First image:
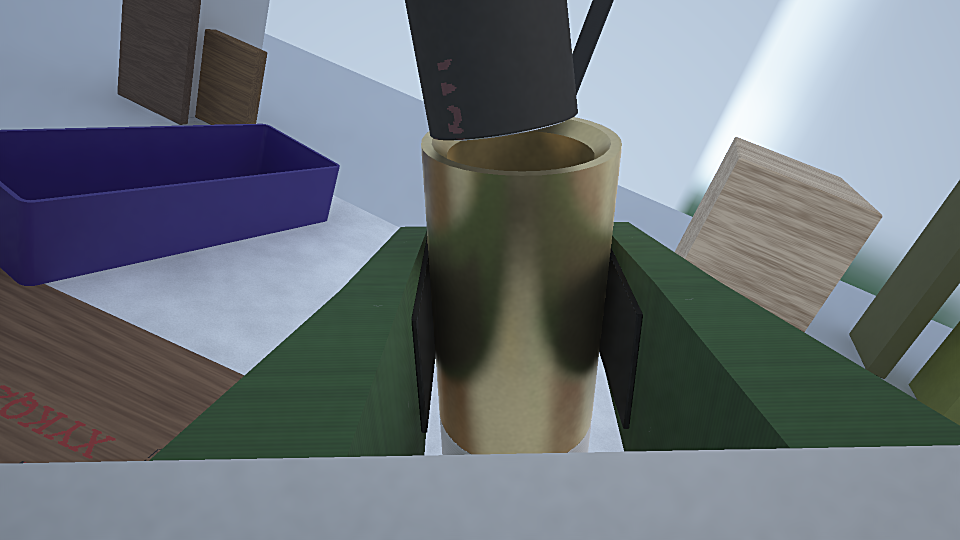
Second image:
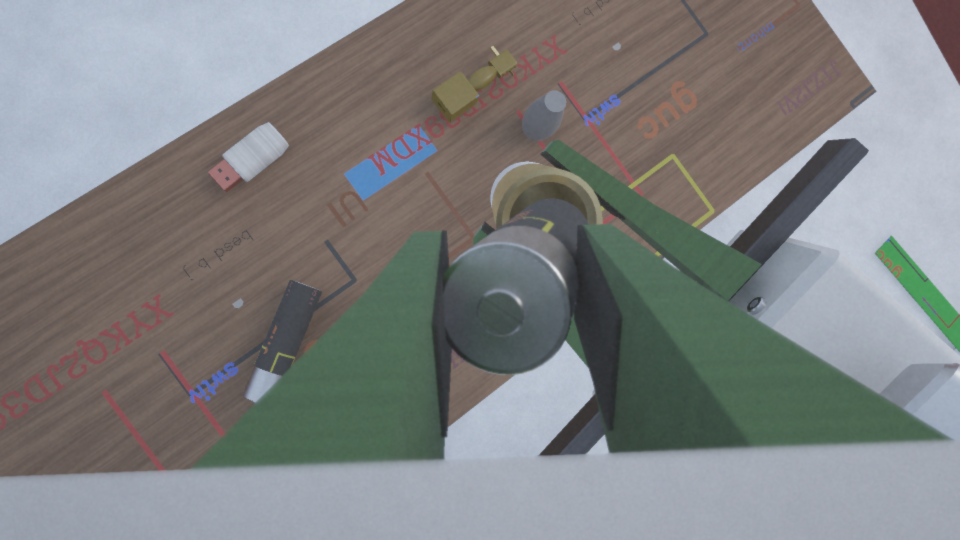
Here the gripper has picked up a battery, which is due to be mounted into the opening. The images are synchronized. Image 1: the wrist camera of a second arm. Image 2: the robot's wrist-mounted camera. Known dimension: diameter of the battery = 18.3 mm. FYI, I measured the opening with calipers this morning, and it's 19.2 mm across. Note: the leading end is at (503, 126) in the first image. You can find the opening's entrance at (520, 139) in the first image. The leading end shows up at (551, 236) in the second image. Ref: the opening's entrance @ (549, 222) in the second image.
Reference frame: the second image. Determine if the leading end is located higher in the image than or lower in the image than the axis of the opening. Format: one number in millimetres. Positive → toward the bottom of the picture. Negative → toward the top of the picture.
3
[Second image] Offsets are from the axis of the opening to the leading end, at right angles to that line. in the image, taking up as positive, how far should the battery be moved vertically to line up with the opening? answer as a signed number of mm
+3 mm
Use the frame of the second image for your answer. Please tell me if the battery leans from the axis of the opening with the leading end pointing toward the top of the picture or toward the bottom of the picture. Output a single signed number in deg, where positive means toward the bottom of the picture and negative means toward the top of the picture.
0
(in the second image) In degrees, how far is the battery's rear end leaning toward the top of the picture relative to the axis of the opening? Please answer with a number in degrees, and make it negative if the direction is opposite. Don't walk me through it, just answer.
0
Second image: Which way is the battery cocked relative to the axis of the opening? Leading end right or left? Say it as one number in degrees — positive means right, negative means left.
13
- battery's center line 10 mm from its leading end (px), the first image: (491, 40)
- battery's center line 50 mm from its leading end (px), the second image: (519, 285)
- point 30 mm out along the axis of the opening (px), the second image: (567, 241)
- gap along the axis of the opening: 2 mm
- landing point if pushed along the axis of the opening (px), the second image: (550, 235)
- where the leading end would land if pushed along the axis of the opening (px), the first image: (503, 145)
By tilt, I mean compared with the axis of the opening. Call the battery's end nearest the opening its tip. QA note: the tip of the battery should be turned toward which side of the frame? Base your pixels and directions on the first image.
Left
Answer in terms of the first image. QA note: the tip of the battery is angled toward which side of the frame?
Right
